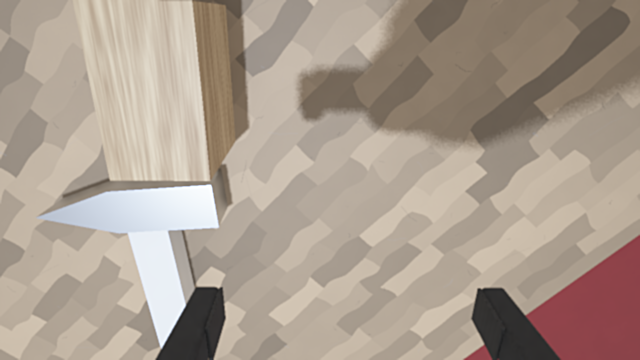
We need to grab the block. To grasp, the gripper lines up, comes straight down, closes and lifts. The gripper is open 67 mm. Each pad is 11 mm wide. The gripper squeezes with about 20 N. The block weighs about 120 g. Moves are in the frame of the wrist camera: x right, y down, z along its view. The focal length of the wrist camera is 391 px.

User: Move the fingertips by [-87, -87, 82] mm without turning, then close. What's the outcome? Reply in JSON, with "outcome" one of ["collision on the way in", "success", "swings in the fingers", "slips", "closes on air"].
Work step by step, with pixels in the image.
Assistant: Open fingertips: [84, 66] and [226, 68]
Their height above the table: 30 mm
Way in: clear.
The fingers overlap it by 30 mm from their tips.
Width at the pads: 45 mm
Once gripped, the pads press on it head-on.
Weight: about 120 g
Center of mass: [172, 86], 9 mm horizontally from the middle of where it's gripped
The pads can hold that.
Answer: {"outcome": "success"}

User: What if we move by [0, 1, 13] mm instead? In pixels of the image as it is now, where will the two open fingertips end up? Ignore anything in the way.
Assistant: [235, 293] and [457, 294]

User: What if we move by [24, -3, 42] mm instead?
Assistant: [314, 259] and [492, 260]

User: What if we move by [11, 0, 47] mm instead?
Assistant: [283, 264] and [455, 265]

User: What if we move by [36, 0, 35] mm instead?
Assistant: [349, 272] and [535, 272]
